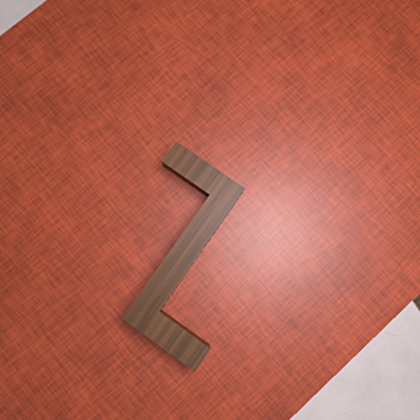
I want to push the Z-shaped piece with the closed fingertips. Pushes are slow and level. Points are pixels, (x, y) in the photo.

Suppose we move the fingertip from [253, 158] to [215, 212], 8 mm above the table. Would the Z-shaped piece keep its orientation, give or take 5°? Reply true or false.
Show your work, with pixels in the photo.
In the photo, it goes mostly down.
The center of mass is at [185, 252].
The push's line passes through the center of mass.
Pushing down, through the center of mass, slides it with almost no turn.
Answer: true
